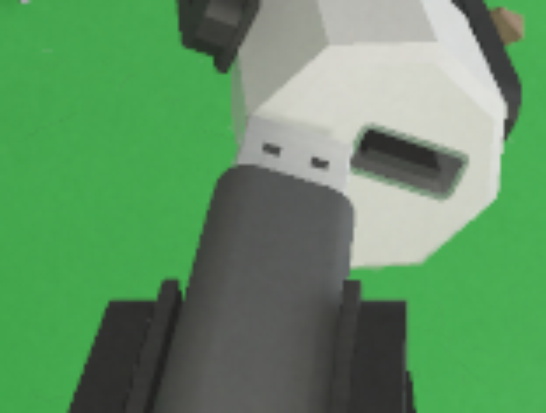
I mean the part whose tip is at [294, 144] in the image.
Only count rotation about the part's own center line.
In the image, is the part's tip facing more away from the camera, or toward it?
away
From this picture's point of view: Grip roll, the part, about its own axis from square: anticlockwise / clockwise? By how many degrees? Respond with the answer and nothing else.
clockwise, 19 degrees
